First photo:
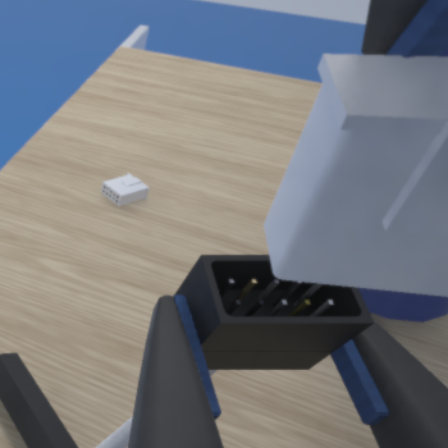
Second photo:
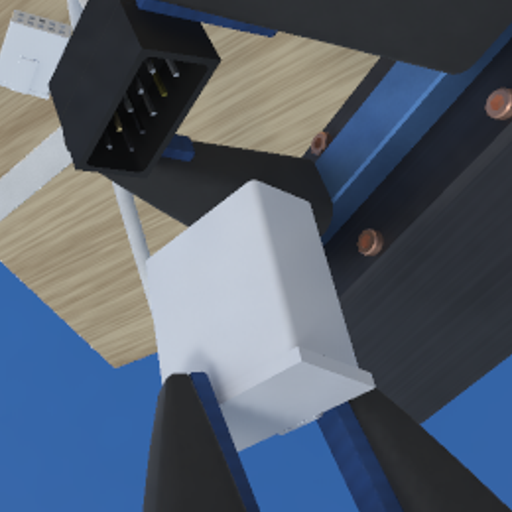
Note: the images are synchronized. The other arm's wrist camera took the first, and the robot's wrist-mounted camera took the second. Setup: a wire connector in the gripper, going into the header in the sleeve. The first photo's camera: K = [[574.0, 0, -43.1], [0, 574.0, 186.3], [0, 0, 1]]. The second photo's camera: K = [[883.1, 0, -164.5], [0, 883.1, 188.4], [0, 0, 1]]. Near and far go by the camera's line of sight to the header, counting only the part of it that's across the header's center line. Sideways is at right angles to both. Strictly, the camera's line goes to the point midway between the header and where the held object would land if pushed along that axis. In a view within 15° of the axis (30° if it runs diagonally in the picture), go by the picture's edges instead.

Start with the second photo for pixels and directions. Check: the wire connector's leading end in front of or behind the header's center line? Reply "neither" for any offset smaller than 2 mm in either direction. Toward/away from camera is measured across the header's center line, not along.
behind
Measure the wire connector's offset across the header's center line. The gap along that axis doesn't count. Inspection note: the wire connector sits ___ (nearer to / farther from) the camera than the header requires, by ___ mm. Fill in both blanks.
Farther from, 6.3 mm
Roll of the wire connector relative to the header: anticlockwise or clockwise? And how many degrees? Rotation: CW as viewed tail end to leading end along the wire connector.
clockwise, 11.8°
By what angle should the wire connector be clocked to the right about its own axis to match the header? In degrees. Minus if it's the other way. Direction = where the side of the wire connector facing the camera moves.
-11.8
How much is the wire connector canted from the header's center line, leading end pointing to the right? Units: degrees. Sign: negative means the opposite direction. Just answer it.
9.7
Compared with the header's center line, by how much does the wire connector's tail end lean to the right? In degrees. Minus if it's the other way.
-9.7
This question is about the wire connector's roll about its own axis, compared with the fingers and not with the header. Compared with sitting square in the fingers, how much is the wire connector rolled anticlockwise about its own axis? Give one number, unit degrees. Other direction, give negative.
-22.4
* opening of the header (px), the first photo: (284, 287)
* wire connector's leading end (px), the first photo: (359, 258)
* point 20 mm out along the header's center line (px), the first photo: (343, 227)
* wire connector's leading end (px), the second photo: (223, 233)
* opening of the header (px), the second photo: (144, 118)
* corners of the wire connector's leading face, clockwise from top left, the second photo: (142, 261), (252, 176), (313, 202), (198, 282)
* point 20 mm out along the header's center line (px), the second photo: (181, 204)
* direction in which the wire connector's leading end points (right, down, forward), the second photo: [0.11, -0.76, 0.64]
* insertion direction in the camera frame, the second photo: [-0.04, -0.71, 0.70]
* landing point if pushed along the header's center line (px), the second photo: (176, 132)
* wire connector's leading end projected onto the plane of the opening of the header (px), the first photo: (285, 324)
